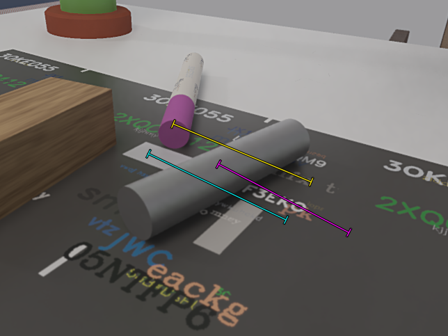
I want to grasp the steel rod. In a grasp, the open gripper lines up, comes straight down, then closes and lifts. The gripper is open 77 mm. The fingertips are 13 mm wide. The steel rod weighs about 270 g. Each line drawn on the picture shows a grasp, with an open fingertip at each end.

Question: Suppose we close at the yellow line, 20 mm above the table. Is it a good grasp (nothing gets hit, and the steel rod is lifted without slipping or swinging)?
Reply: No
